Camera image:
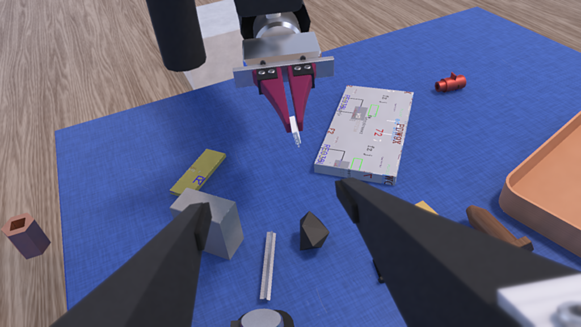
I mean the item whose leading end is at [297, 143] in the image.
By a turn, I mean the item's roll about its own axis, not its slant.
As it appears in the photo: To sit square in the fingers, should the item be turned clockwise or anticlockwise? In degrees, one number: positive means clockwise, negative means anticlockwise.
10
